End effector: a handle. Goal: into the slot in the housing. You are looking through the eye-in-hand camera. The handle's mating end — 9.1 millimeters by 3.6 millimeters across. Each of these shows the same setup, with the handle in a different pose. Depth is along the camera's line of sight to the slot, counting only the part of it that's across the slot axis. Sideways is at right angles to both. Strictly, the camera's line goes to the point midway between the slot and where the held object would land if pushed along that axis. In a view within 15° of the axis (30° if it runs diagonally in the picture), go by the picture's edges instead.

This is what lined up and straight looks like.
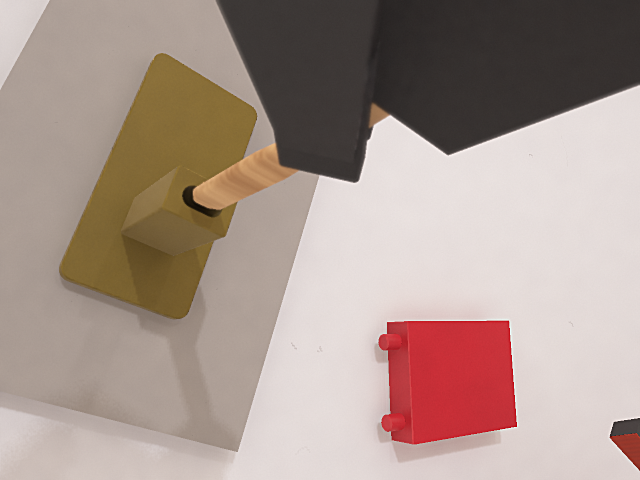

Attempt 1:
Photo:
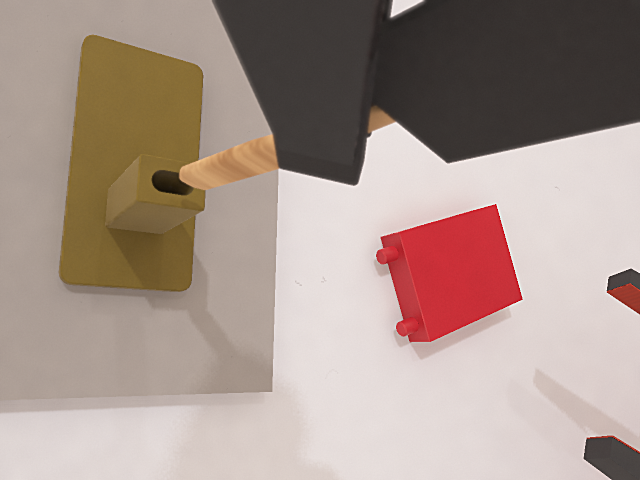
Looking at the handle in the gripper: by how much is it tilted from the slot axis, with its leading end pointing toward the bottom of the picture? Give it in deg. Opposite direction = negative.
-4

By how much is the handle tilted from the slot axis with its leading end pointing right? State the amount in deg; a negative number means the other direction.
-7

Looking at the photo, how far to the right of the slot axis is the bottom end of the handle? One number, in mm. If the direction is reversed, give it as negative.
1.8

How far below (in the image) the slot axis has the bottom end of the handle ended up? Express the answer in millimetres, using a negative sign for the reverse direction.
1.0

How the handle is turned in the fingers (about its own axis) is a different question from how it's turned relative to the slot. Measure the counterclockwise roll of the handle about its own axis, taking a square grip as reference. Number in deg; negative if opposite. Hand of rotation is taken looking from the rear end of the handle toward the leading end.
0

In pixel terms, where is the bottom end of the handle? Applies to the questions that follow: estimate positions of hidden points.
(188, 180)

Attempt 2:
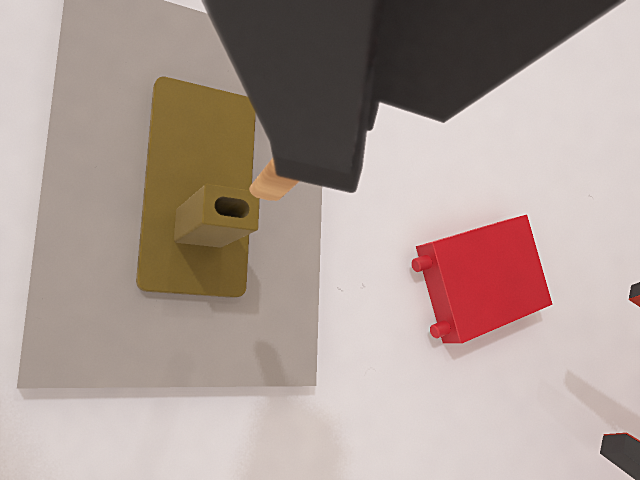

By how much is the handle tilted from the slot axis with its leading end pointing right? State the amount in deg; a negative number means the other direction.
9

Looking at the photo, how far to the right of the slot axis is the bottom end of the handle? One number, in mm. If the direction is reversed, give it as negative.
0.1

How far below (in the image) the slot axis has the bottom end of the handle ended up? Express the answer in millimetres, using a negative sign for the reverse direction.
2.0

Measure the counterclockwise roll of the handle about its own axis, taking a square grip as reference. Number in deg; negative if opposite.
8

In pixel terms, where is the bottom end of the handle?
(262, 195)

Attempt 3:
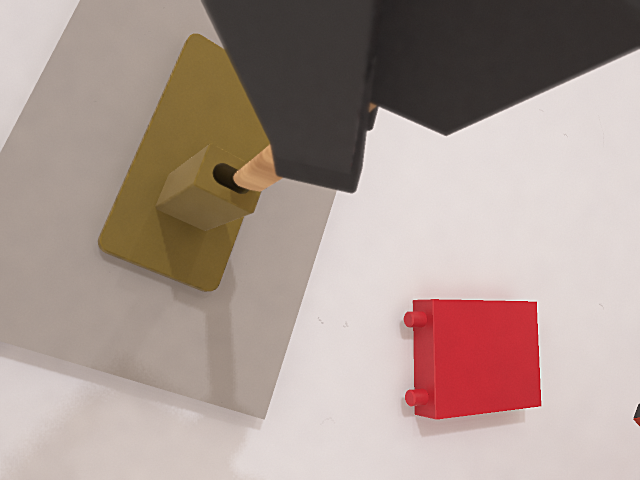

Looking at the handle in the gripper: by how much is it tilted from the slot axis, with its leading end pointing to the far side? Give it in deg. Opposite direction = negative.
8

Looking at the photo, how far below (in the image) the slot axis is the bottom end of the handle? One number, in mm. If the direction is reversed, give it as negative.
3.0

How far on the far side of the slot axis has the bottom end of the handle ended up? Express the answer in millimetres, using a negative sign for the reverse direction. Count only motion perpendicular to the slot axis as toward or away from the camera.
2.4

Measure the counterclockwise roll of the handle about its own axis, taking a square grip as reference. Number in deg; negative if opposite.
5

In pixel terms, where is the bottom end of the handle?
(245, 184)

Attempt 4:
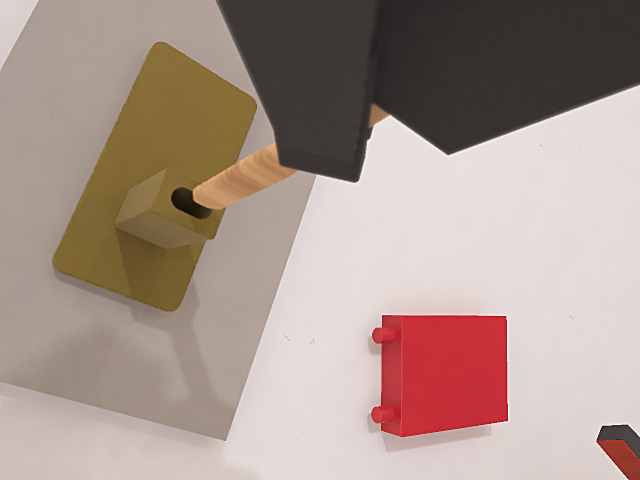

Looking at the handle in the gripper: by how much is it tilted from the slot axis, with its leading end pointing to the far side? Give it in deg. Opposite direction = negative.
-3

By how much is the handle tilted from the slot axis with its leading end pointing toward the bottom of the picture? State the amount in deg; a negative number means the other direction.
3

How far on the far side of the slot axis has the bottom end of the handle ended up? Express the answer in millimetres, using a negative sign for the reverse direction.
2.4

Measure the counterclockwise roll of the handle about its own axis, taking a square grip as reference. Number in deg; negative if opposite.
0

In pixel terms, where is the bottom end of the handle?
(203, 201)

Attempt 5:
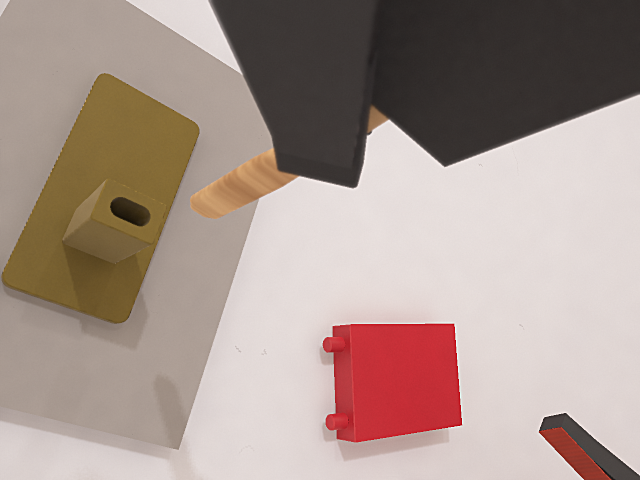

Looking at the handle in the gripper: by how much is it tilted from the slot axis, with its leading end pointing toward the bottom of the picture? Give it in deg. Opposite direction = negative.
0

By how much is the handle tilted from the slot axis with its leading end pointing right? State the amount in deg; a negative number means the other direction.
0

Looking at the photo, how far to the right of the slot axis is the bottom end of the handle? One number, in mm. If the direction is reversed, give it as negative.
11.4

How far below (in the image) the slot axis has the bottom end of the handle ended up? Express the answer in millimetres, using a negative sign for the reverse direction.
2.8

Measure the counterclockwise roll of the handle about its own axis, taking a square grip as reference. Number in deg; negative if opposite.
-7

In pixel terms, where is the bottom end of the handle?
(199, 209)

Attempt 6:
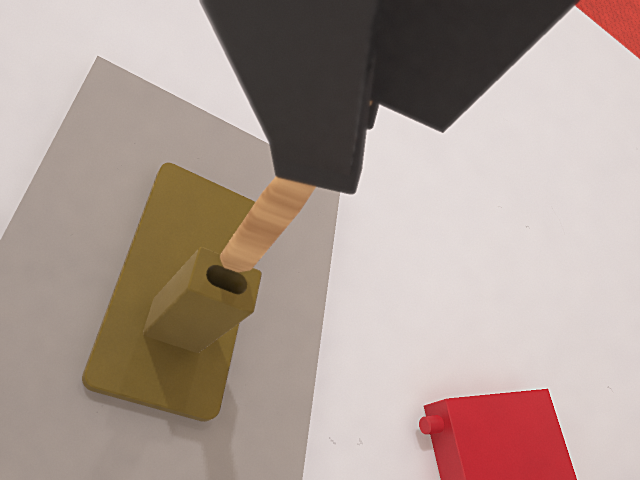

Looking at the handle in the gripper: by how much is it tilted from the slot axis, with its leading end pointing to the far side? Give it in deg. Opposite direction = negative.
7

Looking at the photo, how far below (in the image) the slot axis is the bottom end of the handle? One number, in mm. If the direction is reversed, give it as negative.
-1.5

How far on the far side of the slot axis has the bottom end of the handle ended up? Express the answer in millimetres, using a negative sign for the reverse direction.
3.4

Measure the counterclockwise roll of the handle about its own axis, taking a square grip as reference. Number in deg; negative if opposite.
2

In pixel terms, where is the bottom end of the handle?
(232, 266)
